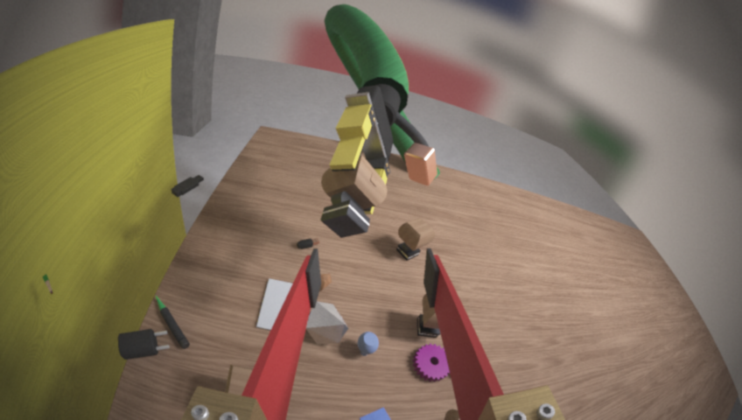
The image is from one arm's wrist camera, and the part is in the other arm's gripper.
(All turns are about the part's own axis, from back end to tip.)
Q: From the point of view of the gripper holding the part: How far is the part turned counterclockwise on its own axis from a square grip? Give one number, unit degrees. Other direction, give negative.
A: -19
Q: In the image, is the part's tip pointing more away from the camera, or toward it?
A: Toward
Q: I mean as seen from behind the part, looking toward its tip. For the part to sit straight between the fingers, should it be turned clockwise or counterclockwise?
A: Counterclockwise
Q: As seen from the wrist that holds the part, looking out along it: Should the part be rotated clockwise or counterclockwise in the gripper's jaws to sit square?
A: Counterclockwise
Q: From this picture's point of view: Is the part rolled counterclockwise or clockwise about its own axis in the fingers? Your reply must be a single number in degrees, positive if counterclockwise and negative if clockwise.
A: 19
